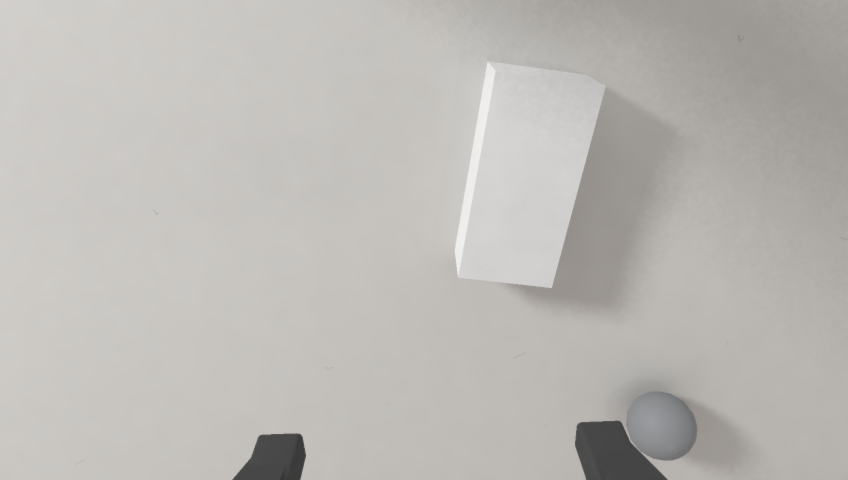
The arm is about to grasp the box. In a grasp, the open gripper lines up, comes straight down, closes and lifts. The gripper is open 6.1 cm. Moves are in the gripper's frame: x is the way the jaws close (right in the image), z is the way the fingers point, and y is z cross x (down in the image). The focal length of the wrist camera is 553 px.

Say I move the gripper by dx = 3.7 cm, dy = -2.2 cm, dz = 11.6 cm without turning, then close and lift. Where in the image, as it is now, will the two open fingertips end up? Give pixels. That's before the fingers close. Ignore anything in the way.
[444, 175] and [598, 168]

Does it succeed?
Yes.

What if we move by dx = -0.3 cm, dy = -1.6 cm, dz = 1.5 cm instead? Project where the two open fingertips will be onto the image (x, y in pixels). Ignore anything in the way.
[295, 346] and [551, 336]

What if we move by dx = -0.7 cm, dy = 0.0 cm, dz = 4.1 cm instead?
[307, 338] and [515, 329]
